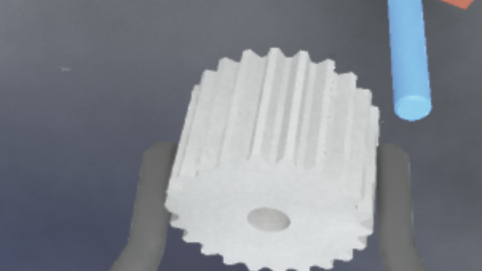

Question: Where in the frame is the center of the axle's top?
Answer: [412, 110]
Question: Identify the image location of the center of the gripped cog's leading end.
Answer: [285, 116]
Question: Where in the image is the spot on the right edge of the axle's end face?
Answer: [428, 109]
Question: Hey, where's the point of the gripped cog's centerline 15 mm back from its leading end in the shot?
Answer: [273, 190]
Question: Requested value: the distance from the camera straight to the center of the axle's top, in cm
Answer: 13.7 cm
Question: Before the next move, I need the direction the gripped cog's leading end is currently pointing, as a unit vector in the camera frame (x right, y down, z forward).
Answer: [0.09, -0.77, 0.63]
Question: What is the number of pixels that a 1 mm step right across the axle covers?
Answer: 6.1
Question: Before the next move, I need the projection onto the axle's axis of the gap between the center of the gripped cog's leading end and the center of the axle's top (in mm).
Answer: 1.4
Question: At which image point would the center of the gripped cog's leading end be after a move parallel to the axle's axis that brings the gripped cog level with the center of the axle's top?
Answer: [285, 110]
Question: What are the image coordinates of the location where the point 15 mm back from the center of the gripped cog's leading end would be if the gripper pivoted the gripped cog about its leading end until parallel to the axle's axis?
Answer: [281, 191]
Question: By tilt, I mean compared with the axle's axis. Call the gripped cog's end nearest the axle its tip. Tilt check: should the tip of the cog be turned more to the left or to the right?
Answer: left
